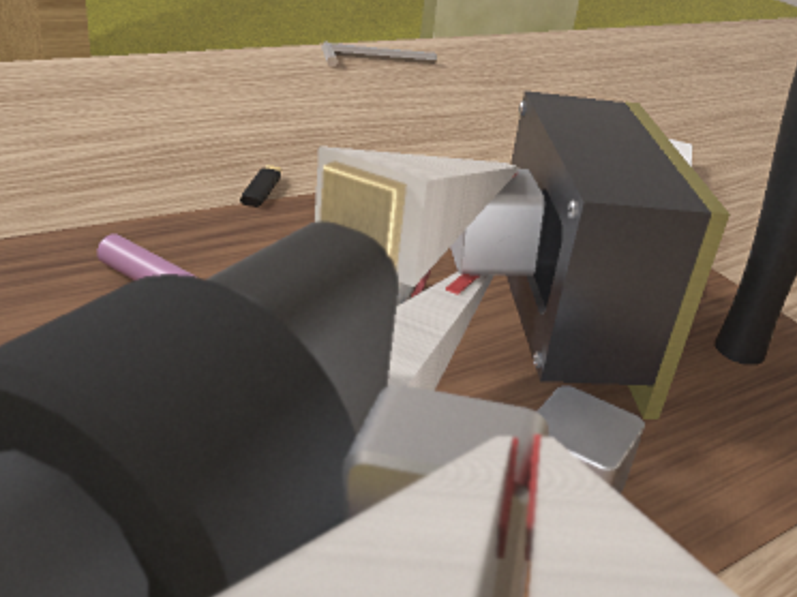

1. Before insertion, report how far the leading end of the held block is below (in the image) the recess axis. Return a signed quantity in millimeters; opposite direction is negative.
-10
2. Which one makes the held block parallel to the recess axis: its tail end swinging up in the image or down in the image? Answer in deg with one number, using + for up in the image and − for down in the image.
3
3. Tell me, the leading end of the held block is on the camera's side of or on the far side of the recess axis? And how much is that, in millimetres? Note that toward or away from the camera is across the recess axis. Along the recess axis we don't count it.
Unclear from this view: somewhere between 3 mm to the far side and 16 mm to the far side. A closer look or another angle would help.
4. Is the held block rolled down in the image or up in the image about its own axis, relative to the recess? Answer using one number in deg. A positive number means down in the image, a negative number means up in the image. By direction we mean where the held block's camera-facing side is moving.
-3
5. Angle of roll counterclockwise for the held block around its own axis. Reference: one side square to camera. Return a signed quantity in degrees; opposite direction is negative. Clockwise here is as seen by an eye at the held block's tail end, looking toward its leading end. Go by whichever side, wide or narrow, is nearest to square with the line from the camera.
-24
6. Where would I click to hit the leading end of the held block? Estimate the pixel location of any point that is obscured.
(531, 221)
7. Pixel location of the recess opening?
(543, 251)
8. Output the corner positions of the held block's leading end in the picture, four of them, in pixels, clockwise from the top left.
(527, 167), (545, 199), (534, 277), (518, 241)
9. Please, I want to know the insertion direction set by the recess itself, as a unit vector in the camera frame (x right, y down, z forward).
[0.97, 0.05, 0.23]
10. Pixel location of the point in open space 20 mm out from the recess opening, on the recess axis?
(488, 247)
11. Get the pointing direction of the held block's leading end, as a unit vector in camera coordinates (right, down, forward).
[0.98, -0.01, 0.21]
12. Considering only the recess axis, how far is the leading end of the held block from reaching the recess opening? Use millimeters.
3 mm
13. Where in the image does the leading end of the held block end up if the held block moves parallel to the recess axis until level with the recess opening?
(539, 222)
